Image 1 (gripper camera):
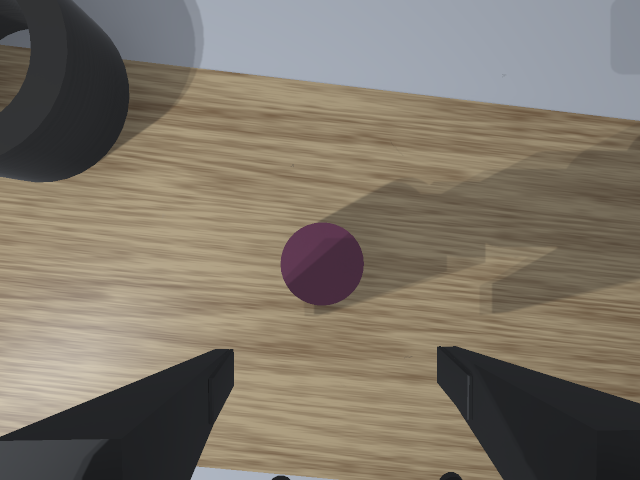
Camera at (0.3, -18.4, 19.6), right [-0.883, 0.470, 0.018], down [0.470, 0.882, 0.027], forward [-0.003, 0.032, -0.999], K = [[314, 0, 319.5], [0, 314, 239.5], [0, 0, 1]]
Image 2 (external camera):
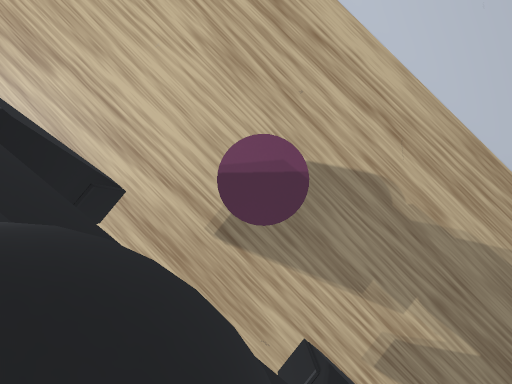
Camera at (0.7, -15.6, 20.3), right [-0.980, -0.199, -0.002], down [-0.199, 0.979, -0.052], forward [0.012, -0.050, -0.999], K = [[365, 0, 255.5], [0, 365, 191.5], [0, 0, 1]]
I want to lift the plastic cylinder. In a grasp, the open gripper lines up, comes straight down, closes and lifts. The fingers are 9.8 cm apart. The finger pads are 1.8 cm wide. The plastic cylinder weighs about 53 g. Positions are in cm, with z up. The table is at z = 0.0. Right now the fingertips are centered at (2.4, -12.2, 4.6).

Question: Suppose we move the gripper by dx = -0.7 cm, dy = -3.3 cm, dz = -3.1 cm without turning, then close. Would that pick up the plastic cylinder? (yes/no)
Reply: yes
